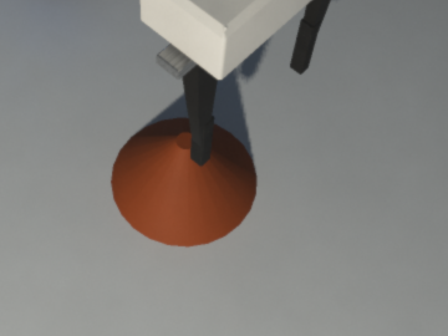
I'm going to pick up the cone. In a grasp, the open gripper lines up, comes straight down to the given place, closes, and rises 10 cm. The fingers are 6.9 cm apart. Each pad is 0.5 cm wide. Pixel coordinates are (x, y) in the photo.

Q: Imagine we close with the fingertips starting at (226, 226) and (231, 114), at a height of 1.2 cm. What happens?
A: It slips out of the fingers as they lift.
